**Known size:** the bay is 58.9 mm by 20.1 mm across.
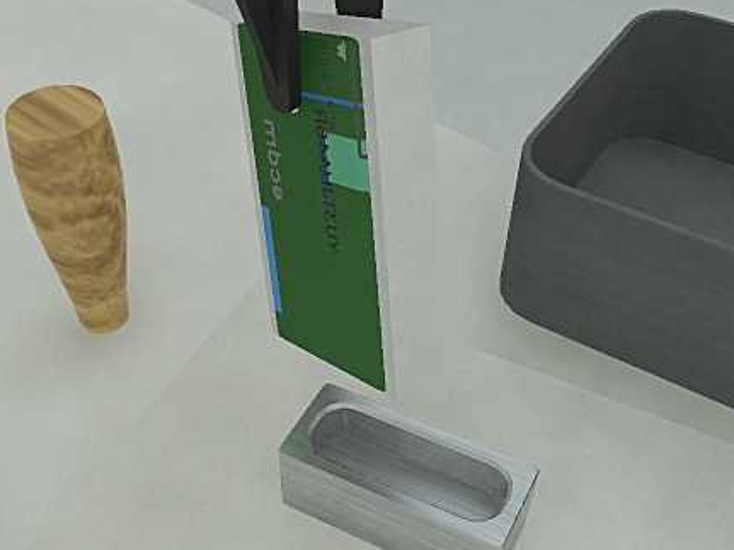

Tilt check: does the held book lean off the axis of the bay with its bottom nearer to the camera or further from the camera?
Nearer
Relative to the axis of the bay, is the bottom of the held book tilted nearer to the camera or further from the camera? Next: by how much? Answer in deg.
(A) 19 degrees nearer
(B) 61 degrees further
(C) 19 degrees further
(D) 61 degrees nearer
A
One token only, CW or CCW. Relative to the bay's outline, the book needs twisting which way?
CCW
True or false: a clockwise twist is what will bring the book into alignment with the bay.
False
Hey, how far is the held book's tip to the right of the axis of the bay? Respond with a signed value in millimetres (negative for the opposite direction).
-17
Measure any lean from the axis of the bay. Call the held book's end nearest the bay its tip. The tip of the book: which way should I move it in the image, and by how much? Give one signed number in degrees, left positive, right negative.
7°
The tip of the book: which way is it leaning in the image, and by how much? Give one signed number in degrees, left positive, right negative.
-7°
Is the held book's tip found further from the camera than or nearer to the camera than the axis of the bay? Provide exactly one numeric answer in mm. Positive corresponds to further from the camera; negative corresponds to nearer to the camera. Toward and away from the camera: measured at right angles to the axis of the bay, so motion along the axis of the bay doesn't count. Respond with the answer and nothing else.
21
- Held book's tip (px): (352, 352)
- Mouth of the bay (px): (407, 459)
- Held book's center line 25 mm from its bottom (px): (345, 272)
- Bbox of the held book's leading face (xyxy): [281, 317, 431, 393]
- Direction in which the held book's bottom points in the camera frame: [0.10, 0.88, 0.46]
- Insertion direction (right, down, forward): [0.01, 0.68, 0.73]
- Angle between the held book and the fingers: 14 degrees
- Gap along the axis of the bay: 21 mm
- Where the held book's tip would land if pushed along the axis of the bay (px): (351, 399)
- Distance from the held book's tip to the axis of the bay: 27 mm
